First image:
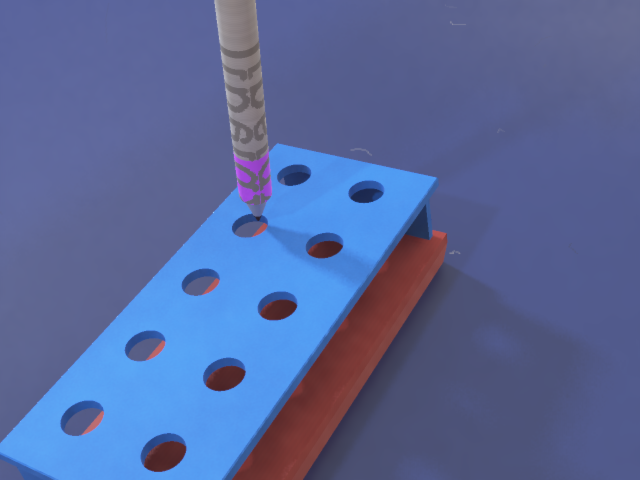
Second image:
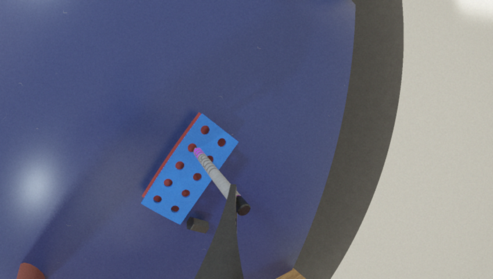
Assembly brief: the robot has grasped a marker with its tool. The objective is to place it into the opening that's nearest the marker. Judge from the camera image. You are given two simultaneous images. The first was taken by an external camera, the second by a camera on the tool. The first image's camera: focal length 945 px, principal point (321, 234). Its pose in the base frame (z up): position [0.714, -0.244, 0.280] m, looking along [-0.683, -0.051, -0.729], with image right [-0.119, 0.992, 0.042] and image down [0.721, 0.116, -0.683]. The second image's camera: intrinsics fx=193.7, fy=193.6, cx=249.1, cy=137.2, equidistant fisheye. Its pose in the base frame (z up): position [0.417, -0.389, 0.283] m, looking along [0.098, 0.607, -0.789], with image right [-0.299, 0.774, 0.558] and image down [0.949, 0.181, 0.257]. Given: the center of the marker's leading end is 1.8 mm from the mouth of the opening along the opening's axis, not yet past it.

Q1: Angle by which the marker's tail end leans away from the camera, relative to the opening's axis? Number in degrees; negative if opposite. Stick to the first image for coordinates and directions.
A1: -10

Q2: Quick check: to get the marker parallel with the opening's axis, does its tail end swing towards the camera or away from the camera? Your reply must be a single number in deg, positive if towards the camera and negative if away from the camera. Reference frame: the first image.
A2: -10

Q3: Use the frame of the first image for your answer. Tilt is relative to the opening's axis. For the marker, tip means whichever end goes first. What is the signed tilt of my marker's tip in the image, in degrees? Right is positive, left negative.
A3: -5°

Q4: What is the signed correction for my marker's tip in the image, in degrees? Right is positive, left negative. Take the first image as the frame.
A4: 5°
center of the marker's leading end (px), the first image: (258, 219)
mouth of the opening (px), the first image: (250, 225)
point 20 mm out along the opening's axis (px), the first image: (238, 182)
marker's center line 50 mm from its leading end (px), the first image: (247, 115)
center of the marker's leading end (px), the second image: (194, 148)
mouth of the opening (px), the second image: (192, 147)
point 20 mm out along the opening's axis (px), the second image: (194, 150)
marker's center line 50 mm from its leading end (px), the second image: (205, 162)
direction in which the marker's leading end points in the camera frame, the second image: [-0.50, -0.29, 0.82]
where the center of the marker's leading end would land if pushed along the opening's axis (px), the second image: (194, 147)
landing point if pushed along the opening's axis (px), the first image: (259, 223)

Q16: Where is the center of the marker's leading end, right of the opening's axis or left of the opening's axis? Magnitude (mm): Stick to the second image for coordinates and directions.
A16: right, 3.5 mm

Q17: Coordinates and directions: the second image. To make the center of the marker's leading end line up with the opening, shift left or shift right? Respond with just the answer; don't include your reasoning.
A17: left

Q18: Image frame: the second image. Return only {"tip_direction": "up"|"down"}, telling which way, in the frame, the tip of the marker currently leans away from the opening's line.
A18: {"tip_direction": "up"}
